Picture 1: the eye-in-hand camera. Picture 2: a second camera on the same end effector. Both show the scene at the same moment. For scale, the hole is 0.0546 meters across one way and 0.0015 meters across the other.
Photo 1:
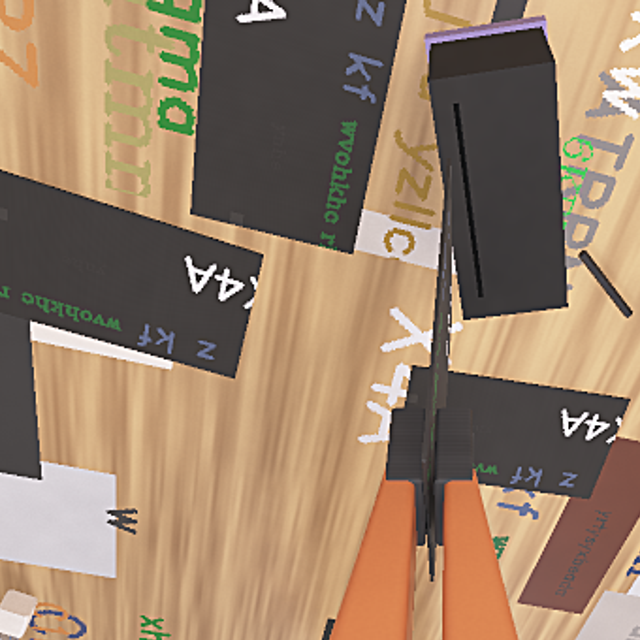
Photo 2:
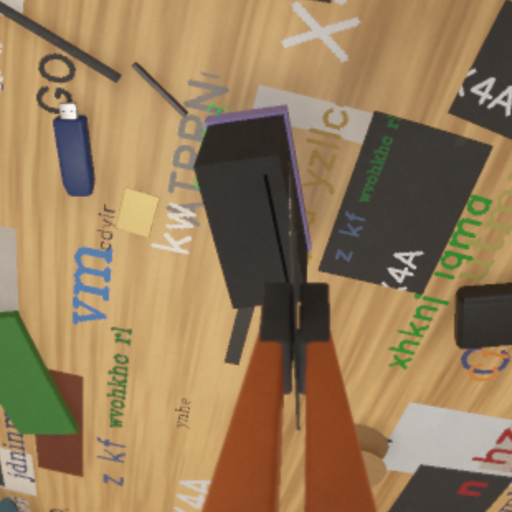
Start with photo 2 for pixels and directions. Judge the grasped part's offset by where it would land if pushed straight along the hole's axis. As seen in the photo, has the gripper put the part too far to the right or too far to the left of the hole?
It has put it too far to the right.
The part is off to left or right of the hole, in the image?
Right
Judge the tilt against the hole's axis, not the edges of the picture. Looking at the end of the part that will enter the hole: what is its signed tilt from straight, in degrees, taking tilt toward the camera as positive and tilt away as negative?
-17.4°
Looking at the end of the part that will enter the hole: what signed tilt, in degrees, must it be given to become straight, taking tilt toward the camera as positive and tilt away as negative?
17.4°
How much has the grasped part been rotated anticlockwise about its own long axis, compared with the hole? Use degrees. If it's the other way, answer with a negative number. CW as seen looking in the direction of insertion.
-8.0
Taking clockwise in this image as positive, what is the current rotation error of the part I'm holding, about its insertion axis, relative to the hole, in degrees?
+8.0°
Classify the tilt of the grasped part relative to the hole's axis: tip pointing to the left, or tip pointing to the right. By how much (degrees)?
1.6° left
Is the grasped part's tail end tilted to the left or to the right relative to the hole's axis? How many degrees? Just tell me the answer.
1.6° right
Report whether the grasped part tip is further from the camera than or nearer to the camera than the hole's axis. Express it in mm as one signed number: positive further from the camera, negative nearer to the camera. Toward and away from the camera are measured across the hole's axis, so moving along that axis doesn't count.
-7.0
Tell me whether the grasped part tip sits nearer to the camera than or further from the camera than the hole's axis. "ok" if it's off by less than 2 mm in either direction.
nearer
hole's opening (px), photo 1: (469, 208)
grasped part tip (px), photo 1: (450, 243)
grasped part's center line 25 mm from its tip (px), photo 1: (444, 313)
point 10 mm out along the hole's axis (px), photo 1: (470, 223)
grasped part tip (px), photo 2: (290, 234)
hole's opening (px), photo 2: (278, 236)
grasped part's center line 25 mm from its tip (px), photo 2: (292, 256)
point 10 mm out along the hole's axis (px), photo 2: (276, 251)
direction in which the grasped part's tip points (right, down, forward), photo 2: [-0.05, -0.41, 0.91]
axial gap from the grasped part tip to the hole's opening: 8.1 mm
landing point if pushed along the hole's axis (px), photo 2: (291, 222)
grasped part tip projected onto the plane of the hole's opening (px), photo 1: (449, 230)
